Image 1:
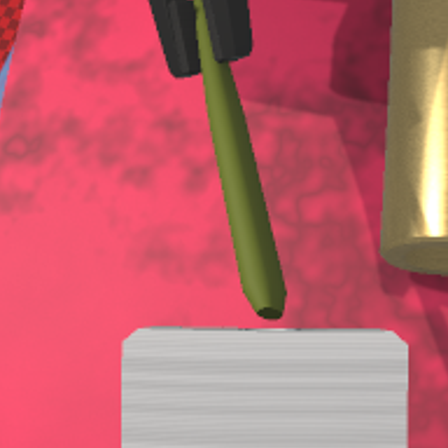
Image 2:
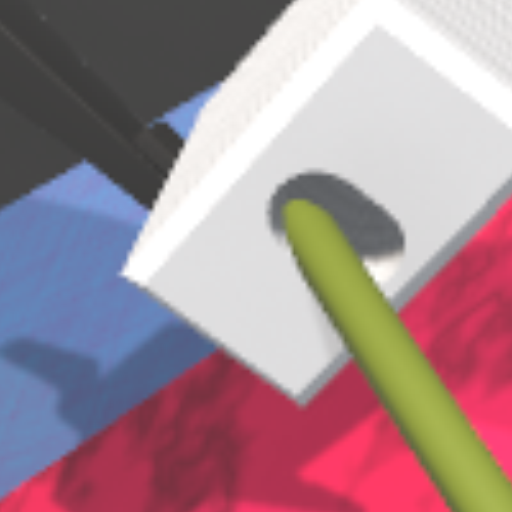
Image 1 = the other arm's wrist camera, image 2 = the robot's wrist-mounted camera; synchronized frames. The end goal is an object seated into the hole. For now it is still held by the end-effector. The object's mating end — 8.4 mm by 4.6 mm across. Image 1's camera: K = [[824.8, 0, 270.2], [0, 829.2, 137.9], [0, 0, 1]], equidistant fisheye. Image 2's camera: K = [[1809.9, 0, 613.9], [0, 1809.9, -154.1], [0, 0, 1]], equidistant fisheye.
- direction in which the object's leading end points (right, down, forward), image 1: [0.19, 0.74, -0.64]
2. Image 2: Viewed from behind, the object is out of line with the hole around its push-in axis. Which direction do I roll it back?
Counterclockwise
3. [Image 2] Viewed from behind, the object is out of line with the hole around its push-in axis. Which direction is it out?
Clockwise
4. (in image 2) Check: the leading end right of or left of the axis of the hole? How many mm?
left, 4 mm
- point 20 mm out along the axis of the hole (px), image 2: [302, 347]
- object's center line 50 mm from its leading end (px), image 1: [219, 83]
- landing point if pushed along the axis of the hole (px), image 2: [304, 206]
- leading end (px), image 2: [300, 219]
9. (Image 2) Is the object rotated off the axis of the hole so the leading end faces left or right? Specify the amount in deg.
left, 31.4°
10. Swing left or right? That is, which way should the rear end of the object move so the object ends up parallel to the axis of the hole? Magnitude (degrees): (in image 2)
left, 31.4°
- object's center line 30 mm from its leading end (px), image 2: [437, 432]
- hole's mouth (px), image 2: [336, 231]
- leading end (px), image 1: [269, 314]
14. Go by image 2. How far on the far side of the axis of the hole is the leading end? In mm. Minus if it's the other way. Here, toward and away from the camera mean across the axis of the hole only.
-1
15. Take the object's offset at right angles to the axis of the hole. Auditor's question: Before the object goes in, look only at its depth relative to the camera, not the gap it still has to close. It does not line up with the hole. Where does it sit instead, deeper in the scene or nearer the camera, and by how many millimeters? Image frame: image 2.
Nearer the camera, 1 mm
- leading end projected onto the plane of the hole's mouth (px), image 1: [269, 330]
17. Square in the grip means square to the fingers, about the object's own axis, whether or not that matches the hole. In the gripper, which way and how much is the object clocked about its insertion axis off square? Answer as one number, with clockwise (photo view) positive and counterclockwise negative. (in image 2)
-9.3°
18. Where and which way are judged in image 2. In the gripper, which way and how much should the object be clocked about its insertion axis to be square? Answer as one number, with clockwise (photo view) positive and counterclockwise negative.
9.3°
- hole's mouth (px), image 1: [269, 329]
